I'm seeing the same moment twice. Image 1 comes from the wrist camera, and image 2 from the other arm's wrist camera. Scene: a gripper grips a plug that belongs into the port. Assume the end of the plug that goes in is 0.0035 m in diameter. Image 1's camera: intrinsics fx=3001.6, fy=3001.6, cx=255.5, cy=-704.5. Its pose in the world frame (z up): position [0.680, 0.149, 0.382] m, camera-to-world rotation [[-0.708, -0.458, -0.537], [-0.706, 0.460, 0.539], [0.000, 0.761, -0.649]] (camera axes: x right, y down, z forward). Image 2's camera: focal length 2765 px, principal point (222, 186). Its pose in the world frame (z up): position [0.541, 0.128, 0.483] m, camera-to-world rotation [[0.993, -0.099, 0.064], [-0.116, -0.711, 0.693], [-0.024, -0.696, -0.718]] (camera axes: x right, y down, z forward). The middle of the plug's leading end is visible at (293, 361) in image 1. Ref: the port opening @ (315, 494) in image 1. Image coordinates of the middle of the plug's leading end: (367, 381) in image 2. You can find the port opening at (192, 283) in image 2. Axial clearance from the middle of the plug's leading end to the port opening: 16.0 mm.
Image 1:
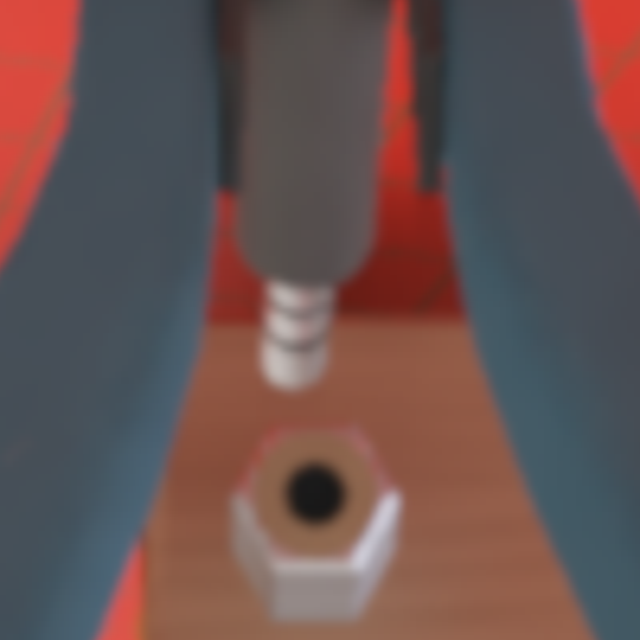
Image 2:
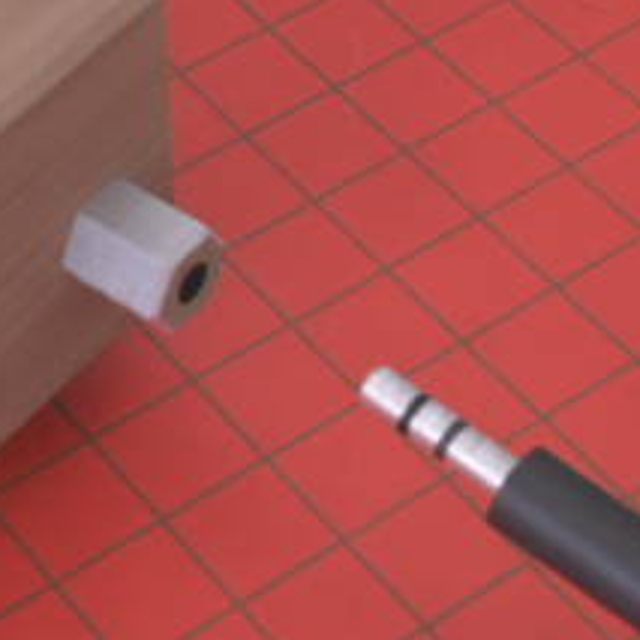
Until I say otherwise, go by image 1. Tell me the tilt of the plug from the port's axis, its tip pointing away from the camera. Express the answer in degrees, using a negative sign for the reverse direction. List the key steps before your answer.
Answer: If it were straight, the plug would be seen about 21° from end-on
It's seen about 28° from end-on
Its tail end leans 28 - 21 = 7° further from the camera, so its tip points nearer to the camera
Answer: -7
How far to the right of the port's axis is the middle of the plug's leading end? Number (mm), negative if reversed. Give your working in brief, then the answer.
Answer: Tip at (293, 361), port at (315, 494)
Gap along the axis ≈ 16.0 mm
Pushed straight in, it lands at (291, 464)
Its miss has a component of 25.4 px to the left
Scale that way ≈ 17.13 px/mm
Offset = 25.4 / 17.13 = 1.5 mm
Answer: -1.5
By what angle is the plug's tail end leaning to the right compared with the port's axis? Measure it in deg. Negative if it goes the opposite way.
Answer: 1
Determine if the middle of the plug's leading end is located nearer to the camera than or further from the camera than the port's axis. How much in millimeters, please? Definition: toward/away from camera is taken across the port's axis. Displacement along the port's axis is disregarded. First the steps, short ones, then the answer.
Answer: Image 1: tip at (293, 361), port at (315, 494)
Image 2: tip at (367, 381), port at (192, 283)
Let g be the gap along the axis, d the offset away from image 1's camera, and s the offset to the right in image 1
s ≈ -1.5 mm
In image 1 it looks 6.7 mm out along the axis: 0.32 g + 0.95 d + 0.01 s = 6.7
In image 2 it looks 15.4 mm out along the axis: 0.9 g + 0.35 d - 0.26 s = 15.4
Solving: g = 16.0 mm, d = 1.7 mm
Answer: 1.7 mm further
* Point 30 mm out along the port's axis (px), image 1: (324, 289)
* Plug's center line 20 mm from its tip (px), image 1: (308, 164)
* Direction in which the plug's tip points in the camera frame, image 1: [-0.03, 0.73, 0.68]
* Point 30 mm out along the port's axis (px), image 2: (509, 466)
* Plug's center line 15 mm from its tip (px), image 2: (525, 492)
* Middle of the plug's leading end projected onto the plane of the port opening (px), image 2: (204, 287)
